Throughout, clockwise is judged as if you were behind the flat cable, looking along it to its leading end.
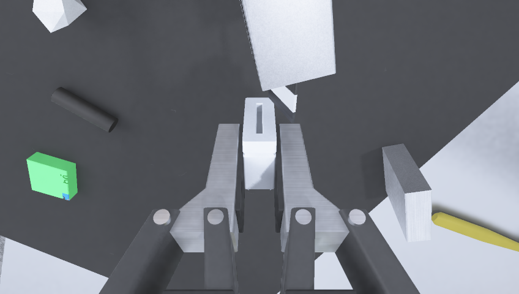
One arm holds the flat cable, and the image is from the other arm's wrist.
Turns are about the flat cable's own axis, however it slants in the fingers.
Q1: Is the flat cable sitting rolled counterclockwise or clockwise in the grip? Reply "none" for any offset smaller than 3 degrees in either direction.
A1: Counterclockwise
